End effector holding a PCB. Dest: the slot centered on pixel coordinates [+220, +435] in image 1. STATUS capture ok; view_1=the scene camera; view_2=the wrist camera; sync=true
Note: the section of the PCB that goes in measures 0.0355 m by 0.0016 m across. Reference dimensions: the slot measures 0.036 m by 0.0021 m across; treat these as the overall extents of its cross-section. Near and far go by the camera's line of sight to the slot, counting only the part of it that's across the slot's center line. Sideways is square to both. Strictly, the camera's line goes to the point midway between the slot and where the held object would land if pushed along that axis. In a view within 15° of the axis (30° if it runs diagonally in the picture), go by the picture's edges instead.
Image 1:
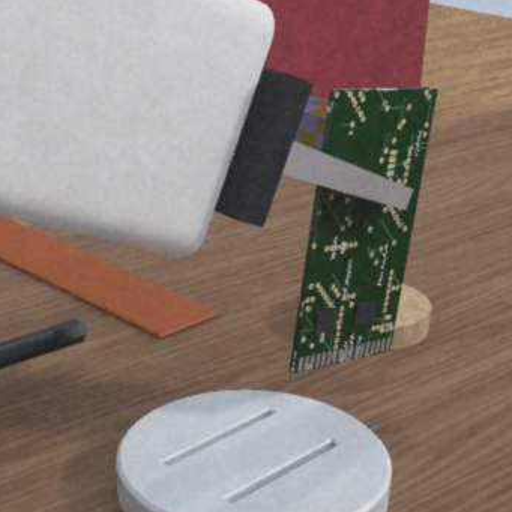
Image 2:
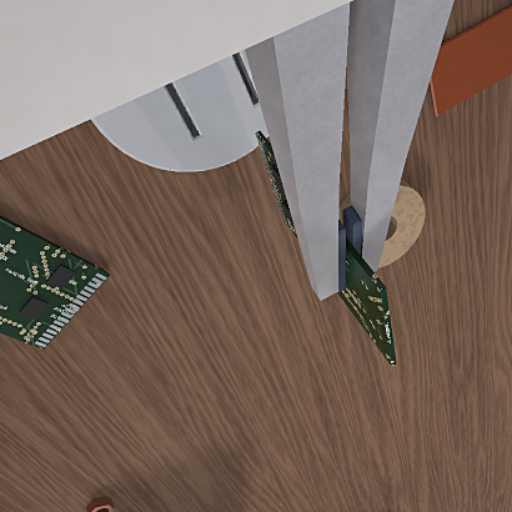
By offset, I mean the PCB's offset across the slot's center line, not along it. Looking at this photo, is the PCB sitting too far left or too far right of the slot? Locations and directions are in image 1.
It's sitting too far right.

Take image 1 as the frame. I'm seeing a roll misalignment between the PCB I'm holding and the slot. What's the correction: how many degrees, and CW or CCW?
4° CCW

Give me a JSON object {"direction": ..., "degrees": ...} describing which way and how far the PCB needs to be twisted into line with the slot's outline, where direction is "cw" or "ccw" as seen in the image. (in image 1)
{"direction": "ccw", "degrees": 4}

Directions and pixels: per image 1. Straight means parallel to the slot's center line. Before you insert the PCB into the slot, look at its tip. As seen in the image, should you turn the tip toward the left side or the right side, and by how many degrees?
The right side, 5 degrees

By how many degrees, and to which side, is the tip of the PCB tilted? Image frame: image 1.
5° to the left

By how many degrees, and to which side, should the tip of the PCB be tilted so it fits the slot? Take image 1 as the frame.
5° to the right

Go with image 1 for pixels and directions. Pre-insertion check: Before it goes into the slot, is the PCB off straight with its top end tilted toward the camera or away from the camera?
Its top end is tilted 6° away from the camera.

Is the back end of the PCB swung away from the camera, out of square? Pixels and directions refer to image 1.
Yes

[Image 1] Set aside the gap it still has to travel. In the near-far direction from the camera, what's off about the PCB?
It's too far from the camera.

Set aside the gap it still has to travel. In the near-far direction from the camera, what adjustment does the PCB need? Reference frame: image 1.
Move it nearer the camera.

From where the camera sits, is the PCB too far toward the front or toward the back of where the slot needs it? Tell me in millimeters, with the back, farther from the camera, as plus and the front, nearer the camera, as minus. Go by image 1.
+22.7 mm
